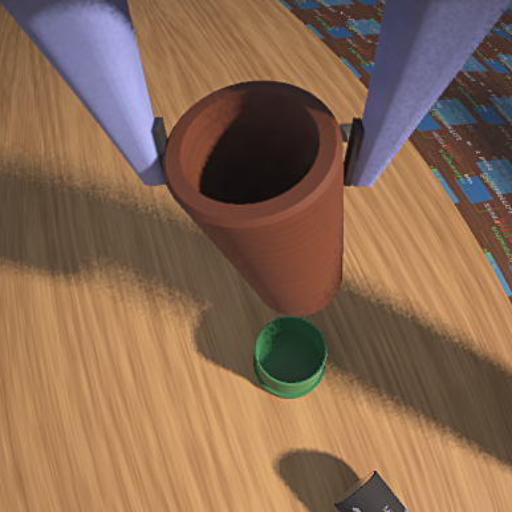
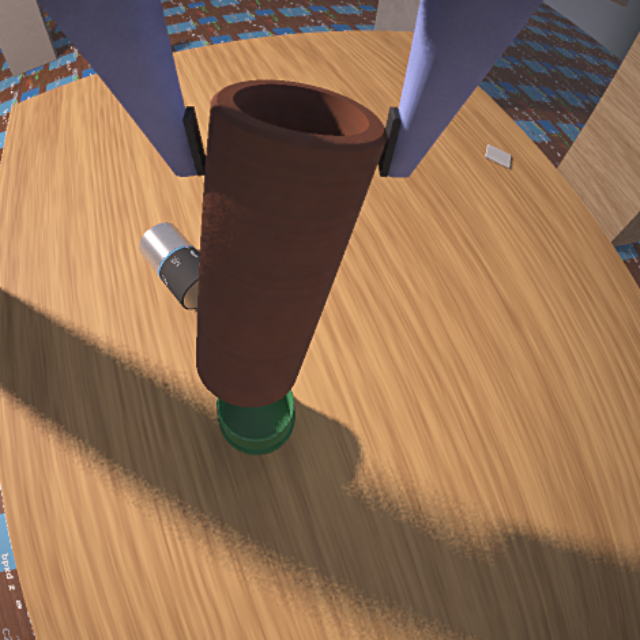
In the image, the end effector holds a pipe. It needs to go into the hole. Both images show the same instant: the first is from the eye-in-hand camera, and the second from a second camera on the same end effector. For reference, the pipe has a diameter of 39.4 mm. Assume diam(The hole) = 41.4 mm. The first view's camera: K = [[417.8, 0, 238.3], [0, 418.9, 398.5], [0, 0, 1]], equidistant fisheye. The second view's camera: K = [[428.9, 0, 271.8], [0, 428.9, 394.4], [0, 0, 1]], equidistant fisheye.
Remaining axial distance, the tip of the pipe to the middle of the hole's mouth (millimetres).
Unclear at this size: probably 67 to 92 mm. A closer look would help.
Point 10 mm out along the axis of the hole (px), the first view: x=291, y=344
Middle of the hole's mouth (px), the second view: x=255, y=403
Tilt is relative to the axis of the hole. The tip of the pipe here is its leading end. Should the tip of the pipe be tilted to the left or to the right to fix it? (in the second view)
The tip should be tilted to the right.
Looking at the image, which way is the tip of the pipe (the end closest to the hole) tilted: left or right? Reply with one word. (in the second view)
left
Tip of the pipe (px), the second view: x=247, y=362
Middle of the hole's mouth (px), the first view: x=290, y=349
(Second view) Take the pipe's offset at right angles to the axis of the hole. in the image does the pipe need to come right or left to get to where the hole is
right
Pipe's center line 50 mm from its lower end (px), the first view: x=281, y=227
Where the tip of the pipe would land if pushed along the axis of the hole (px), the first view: x=291, y=335
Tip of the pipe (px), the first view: x=296, y=271
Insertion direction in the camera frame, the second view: [-0.01, 0.32, 0.95]
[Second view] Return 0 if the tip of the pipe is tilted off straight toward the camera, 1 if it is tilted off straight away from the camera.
0
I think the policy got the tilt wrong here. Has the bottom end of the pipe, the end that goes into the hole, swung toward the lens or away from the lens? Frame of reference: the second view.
toward
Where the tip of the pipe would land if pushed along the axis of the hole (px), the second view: x=254, y=418
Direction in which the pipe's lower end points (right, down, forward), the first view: [0.23, -0.01, 0.97]
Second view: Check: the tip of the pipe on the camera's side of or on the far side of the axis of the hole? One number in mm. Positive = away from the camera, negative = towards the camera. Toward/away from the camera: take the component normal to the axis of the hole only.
-8.8
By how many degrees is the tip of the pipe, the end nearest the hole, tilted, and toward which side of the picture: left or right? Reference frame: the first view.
7° to the right
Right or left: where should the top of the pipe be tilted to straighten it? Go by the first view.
right
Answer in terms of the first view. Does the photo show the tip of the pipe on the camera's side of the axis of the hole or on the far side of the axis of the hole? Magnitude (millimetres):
Far side, 8.9 mm
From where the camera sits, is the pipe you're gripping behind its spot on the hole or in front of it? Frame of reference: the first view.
Behind
